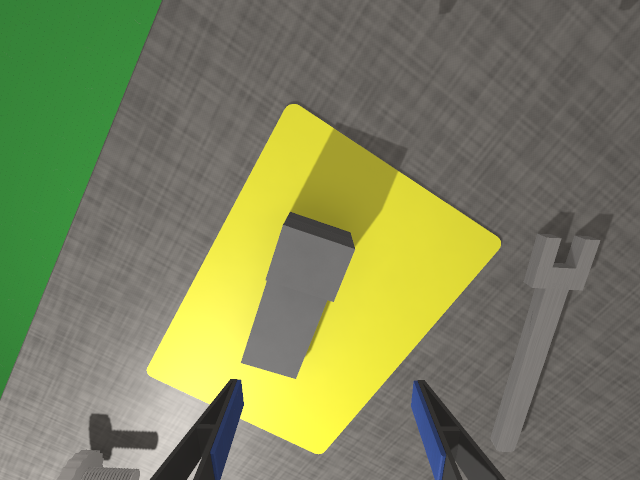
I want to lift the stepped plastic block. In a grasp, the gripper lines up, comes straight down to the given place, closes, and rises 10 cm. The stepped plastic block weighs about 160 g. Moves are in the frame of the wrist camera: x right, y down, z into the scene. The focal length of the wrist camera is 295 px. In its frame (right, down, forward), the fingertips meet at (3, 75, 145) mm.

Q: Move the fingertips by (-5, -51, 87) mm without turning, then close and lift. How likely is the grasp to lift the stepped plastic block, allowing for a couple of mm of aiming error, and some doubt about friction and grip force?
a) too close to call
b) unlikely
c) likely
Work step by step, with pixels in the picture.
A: Open fingertips: (265, 270) and (370, 269)
Their height above the table: 21 mm
Way in: clear.
The fingers overlap it by 20 mm from their tips.
Width at the pads: 59 mm
Once gripped, the pads press on it about 10° from head-on.
Weight: about 160 g
Center of mass: (298, 288), 20 mm horizontally from the middle of where it's gripped
The pads can hold that.
Answer: c

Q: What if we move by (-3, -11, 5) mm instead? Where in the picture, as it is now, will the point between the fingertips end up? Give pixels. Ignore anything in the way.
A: (320, 366)

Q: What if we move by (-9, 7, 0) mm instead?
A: (308, 407)

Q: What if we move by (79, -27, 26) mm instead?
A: (461, 322)

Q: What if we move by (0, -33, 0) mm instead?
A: (326, 324)

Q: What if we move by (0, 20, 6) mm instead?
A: (326, 425)

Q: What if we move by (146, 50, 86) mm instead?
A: (510, 398)

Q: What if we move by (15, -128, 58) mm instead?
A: (346, 163)

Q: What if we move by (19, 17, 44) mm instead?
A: (355, 382)
